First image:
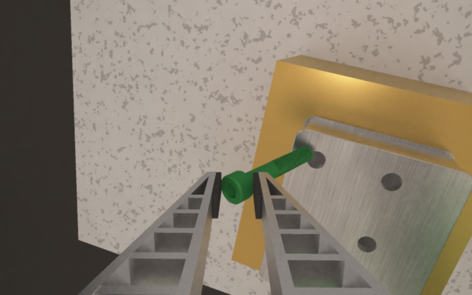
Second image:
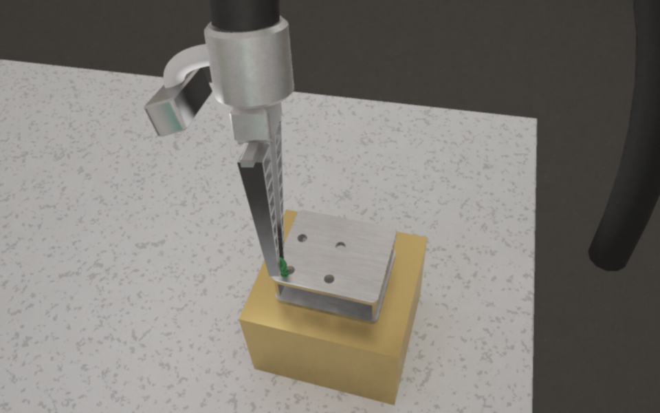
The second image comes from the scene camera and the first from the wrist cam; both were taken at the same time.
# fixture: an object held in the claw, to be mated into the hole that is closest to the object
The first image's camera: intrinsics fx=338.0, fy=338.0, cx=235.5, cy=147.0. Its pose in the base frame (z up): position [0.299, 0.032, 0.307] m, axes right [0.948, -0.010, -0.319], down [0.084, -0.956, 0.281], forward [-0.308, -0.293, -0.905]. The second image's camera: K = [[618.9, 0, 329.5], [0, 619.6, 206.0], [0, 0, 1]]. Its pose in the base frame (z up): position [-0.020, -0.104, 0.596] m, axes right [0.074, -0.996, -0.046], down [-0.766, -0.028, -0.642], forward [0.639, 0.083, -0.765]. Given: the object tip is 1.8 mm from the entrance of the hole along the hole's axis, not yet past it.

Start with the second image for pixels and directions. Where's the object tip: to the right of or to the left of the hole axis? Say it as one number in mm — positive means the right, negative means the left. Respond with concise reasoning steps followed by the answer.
Leading end at (284, 273), hole at (289, 270)
Gap along the axis ≈ 1.8 mm
Pushed straight in, it lands at (284, 274)
Its miss has a component of 5.4 px to the left
Scale that way ≈ 1.13 px/mm
Offset = 5.4 / 1.13 = 4.8 mm
So: -4.8
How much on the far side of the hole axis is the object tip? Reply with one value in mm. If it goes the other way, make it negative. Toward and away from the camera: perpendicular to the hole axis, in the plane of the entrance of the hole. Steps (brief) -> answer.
The second image: leading end at (284, 273), hole at (289, 270)
The first image: leading end at (306, 153), hole at (316, 159)
Let g be the gap along the axis, d the offset away from the second image's camera, and s the offset to the right in the second image
s ≈ -4.7 mm
In the second image it looks -2.0 mm out along the axis: 0.57 g + 0.82 d + 0.01 s = -2.0
In the first image it looks -1.7 mm out along the axis: 0.33 g - 0.45 d + 0.83 s = -1.7
Solving: g = 1.8 mm, d = -3.6 mm
So: -3.6
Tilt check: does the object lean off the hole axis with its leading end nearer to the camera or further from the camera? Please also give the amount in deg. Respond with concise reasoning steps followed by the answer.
Leading end at (284, 273)
30 mm back along its center line: (281, 268)
If it were straight, that would be at (281, 253)
The difference has a component of 12.9 px nearer to the camera
At about 0.97 px/mm, that's 12.9 / 0.97 = 13.3 mm
Its rear end leans asin(13.3 / 30) = 26° that way, so its leading end points further from the camera
So: Further, 26 degrees
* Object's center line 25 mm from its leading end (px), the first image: (275, 168)
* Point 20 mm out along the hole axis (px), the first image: (311, 173)
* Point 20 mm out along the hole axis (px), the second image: (287, 257)
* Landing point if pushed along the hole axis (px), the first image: (307, 152)
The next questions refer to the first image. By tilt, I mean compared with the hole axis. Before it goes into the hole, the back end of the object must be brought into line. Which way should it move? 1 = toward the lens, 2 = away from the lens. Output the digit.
1
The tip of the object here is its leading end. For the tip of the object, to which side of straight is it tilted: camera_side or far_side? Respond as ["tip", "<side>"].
["tip", "camera_side"]
